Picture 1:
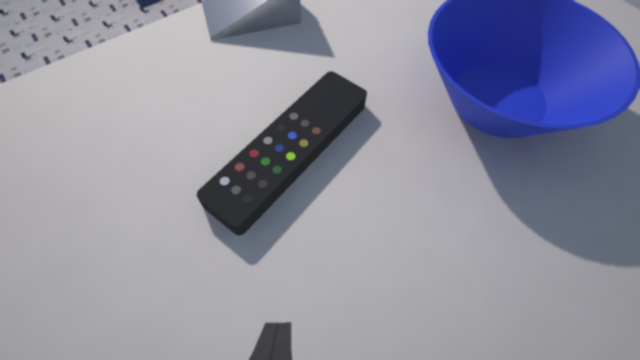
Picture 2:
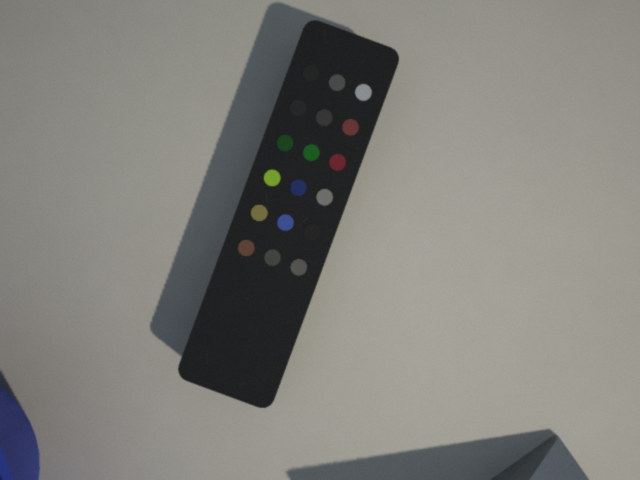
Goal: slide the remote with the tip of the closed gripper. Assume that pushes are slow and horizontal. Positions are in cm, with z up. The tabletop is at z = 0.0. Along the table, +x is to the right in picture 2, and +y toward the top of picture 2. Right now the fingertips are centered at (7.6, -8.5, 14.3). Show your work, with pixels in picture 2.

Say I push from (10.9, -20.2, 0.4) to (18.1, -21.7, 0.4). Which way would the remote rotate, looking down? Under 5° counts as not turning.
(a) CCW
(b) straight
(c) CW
Center of mass: (290, 215)
Path: (228, 136) to (385, 168)
Looking along the push, its line passes 3.0 cm left of the center of mass.
Pushing on the left turns it clockwise.
Answer: c
